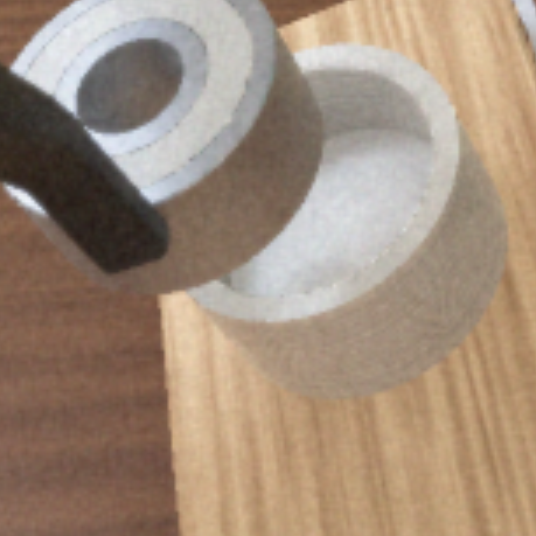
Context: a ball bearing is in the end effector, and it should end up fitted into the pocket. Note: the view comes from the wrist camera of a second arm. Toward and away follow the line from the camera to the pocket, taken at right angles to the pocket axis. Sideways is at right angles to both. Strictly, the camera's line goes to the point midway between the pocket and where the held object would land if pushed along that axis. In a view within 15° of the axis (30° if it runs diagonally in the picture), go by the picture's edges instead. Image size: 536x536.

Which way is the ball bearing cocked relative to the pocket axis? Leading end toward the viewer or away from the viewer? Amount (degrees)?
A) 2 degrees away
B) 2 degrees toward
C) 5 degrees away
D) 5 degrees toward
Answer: A
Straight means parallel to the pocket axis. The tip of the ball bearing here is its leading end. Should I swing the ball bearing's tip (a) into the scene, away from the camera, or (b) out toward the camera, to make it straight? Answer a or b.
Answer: b
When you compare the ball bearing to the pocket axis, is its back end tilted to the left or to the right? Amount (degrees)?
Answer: Right, 2 degrees
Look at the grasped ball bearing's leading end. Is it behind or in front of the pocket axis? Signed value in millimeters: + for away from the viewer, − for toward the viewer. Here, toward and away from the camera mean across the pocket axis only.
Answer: -5
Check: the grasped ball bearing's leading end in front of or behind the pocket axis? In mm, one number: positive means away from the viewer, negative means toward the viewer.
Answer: -5
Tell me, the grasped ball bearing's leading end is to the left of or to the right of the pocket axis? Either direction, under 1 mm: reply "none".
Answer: Left
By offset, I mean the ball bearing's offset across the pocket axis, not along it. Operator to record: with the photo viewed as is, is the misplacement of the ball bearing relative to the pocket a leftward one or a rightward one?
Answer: Leftward
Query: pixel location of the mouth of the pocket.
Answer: (303,173)
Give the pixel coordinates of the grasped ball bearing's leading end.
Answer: (185,163)
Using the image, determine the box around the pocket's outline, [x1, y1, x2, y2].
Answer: [180, 65, 431, 294]
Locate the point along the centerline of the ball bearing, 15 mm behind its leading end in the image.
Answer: (134,93)
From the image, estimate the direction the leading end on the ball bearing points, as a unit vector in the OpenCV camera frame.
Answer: [0.33, 0.63, 0.71]
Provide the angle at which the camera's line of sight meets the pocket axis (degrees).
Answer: 42 degrees
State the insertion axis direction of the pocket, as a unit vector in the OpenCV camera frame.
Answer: [0.37, 0.63, 0.69]
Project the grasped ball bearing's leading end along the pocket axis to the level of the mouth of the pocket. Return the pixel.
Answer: (253,248)
